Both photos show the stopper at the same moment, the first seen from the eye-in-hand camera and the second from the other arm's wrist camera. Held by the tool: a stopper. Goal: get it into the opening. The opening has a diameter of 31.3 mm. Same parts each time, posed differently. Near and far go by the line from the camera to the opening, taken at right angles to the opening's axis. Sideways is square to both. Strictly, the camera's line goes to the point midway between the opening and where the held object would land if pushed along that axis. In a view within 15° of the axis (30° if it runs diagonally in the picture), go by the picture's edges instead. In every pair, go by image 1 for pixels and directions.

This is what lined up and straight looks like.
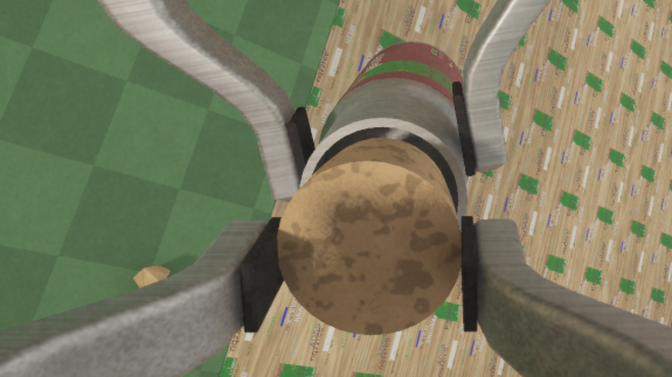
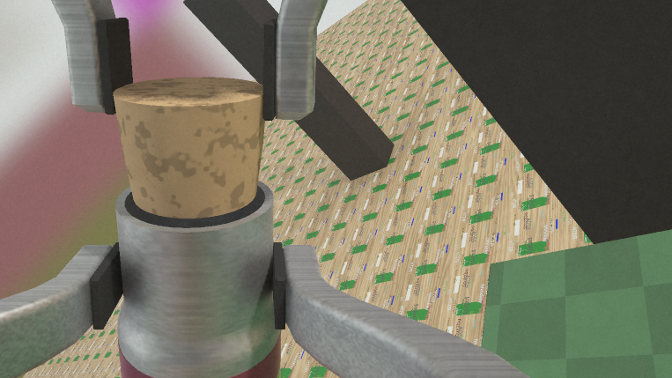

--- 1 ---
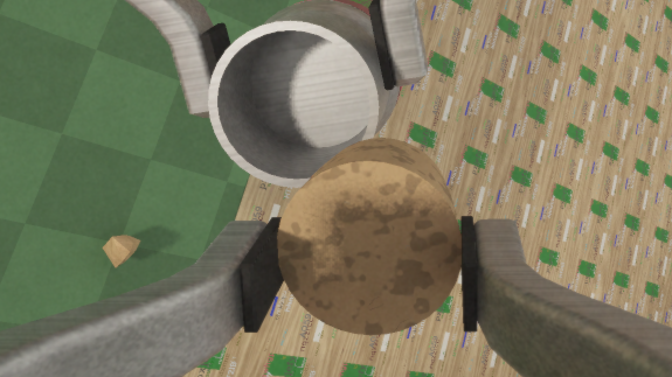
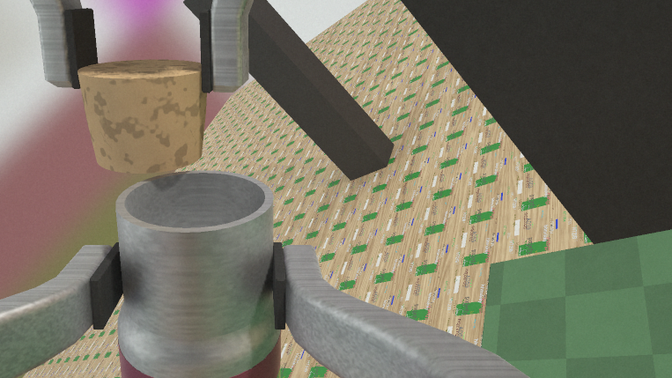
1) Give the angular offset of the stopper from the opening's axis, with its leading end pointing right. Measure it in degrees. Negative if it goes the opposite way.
0
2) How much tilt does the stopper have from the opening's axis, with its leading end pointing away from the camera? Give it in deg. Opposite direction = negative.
0
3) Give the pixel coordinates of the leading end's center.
(382, 201)
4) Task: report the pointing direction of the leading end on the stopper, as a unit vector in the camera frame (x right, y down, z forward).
[0.01, -0.19, 0.98]
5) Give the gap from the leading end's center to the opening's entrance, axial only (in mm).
2.3 mm

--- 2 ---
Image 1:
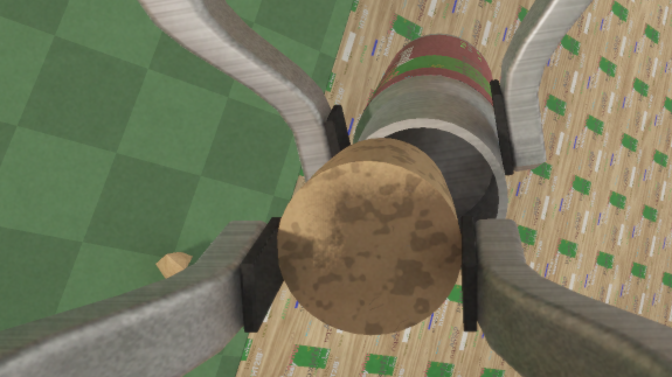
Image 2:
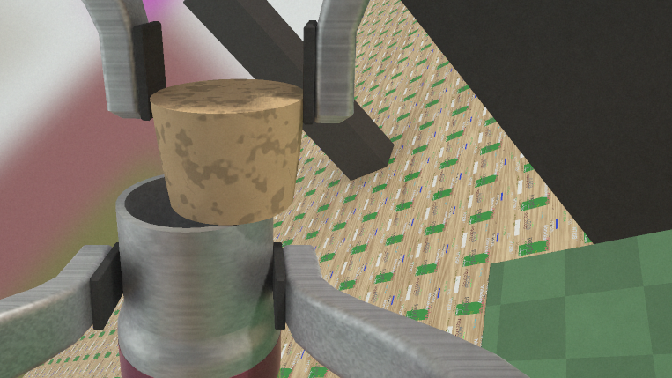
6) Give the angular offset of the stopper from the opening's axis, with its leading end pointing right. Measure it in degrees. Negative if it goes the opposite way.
-1
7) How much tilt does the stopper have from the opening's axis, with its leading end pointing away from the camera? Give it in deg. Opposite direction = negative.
2
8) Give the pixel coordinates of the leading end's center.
(382, 201)
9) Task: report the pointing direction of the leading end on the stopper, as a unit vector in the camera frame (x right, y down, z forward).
[0.01, -0.19, 0.98]
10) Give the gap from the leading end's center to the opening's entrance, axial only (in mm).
0.6 mm

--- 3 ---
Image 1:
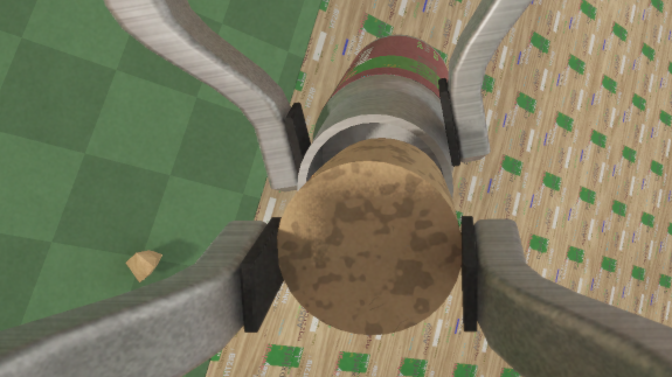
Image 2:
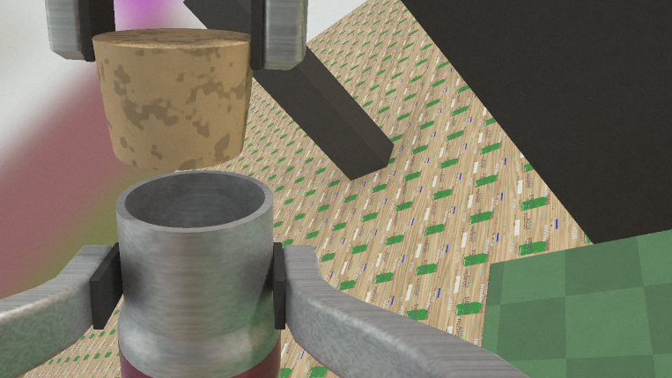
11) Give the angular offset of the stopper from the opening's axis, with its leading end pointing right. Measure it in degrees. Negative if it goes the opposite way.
2
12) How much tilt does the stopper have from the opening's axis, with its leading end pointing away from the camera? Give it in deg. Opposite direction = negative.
1
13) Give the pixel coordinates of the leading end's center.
(382, 201)
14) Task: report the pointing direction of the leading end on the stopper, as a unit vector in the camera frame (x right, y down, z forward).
[0.01, -0.19, 0.98]
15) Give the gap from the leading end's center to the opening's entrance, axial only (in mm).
12.3 mm
